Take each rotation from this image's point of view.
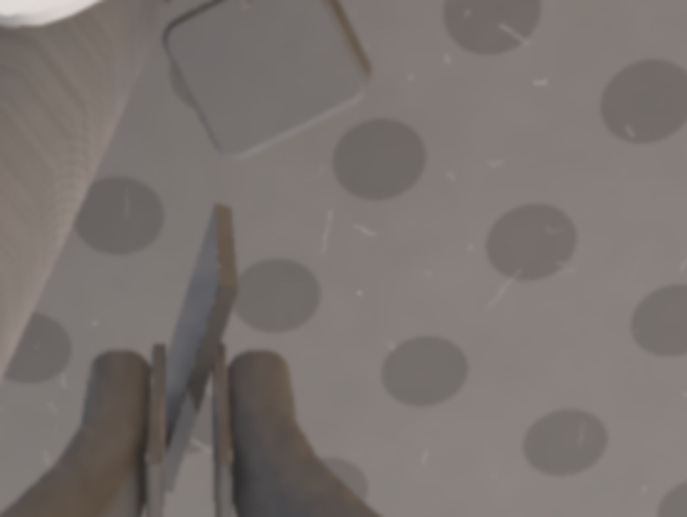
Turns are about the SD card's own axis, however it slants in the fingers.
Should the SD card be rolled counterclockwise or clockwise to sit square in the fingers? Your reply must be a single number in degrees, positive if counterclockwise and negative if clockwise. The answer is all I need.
+17
